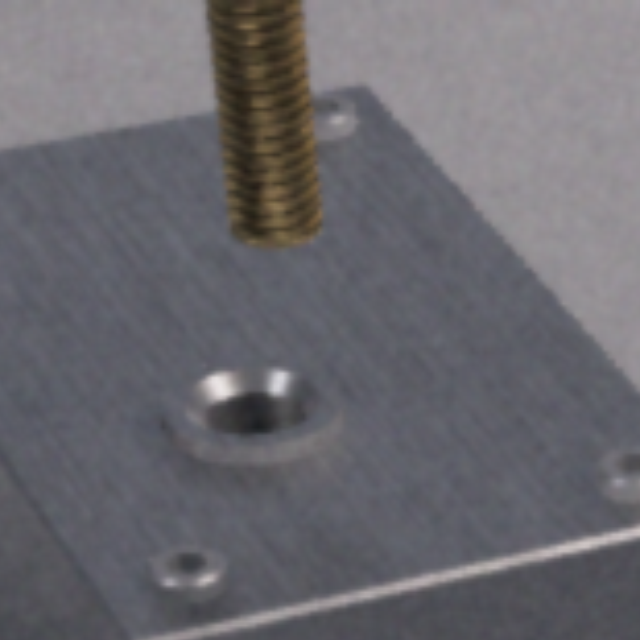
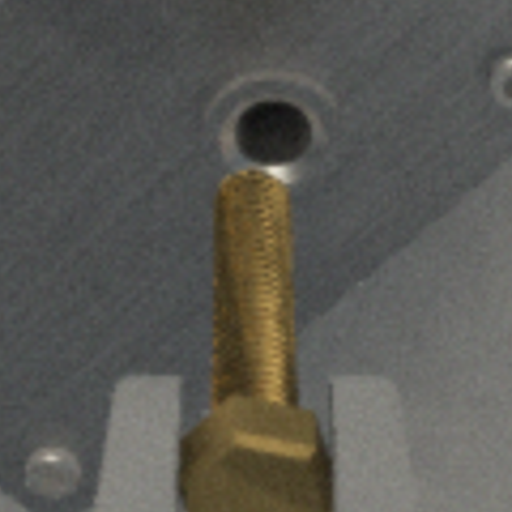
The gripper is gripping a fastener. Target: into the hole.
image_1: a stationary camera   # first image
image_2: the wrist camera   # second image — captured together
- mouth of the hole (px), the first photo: (252, 401)
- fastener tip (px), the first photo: (276, 229)
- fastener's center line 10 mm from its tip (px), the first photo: (261, 81)
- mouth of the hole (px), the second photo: (272, 140)
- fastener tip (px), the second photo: (252, 199)
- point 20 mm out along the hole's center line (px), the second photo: (274, 283)
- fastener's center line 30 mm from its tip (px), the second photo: (255, 452)
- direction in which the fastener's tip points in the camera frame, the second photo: [-0.01, -0.43, 0.90]
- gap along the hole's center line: 11.7 mm
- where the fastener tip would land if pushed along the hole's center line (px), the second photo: (252, 120)
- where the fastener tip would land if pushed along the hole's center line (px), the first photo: (291, 394)

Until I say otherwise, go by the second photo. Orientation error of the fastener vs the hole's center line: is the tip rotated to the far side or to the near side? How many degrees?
0 degrees

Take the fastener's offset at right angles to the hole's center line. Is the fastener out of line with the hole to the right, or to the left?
left

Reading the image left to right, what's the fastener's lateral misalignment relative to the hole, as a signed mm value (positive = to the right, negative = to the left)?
-1.7 mm

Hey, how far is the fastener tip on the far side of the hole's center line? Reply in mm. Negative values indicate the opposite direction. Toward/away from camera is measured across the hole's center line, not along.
-1.9

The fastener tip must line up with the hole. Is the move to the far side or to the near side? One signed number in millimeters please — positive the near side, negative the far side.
-1.9
